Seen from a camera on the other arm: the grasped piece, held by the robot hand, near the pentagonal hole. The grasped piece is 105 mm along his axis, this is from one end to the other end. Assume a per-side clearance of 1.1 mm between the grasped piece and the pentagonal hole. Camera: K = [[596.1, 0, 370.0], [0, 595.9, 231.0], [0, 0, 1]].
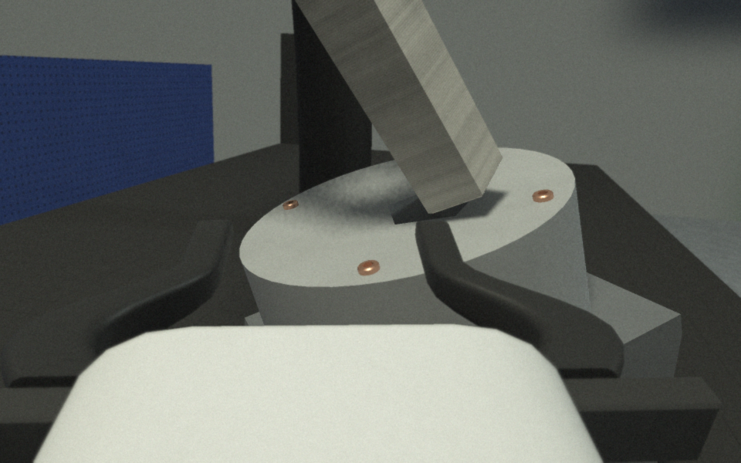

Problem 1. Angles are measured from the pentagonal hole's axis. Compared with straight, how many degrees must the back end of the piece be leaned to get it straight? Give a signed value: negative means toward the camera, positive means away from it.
+10°
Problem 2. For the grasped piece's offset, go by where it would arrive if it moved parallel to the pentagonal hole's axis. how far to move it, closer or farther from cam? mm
farther, 8.5 mm
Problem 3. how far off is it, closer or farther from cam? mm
closer, 8.5 mm
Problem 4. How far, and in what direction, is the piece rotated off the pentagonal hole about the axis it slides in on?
5 degrees clockwise
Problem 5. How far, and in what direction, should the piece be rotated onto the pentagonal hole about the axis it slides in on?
5 degrees counterclockwise
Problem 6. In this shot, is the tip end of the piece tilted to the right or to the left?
It's tilted to the right.
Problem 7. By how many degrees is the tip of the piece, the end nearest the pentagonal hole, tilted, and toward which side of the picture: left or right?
17° to the right
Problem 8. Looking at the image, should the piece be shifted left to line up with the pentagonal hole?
Yes
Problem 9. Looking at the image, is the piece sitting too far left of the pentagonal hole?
No
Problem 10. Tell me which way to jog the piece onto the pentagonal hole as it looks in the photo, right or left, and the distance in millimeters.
Left, 10.5 millimeters
